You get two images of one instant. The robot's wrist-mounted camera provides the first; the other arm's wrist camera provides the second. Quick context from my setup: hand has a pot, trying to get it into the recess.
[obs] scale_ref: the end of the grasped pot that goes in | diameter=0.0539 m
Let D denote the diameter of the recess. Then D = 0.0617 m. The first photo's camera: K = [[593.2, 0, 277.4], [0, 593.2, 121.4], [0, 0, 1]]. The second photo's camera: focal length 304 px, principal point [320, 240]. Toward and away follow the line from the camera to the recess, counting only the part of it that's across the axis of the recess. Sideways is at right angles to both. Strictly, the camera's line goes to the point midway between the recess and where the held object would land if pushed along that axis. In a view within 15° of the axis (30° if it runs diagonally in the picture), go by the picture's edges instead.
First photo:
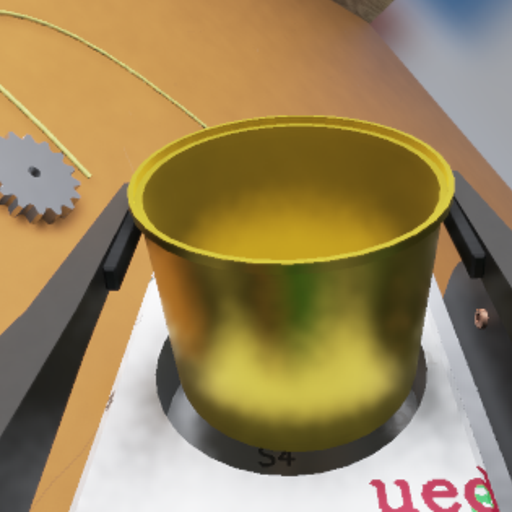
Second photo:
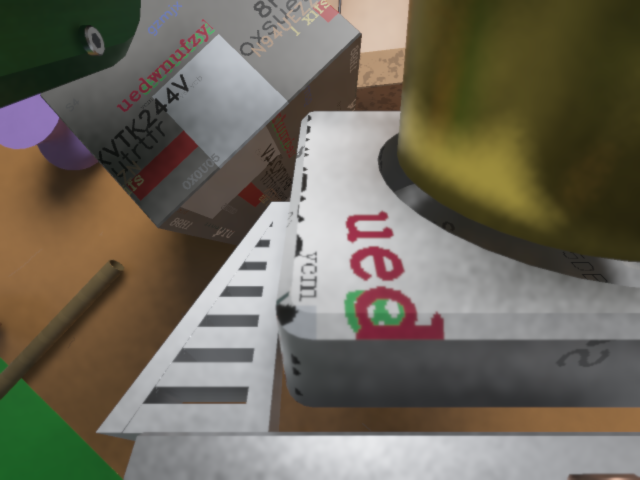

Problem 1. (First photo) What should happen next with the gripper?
It's lined up and straight, so push it straight in.
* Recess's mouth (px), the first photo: [290, 354]
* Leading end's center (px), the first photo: [296, 348]
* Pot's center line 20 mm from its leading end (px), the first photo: [293, 276]
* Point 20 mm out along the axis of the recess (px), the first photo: [287, 282]
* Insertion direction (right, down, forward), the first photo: [0.04, 0.93, 0.36]
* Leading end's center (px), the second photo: [541, 165]
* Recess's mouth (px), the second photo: [535, 170]
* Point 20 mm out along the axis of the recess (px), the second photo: [593, 52]
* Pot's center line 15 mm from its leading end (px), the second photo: [585, 76]
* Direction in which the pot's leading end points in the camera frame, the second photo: [0.00, 0.77, 0.63]
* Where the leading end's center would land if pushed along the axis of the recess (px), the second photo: [537, 174]
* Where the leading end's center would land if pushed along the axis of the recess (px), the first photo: [296, 355]
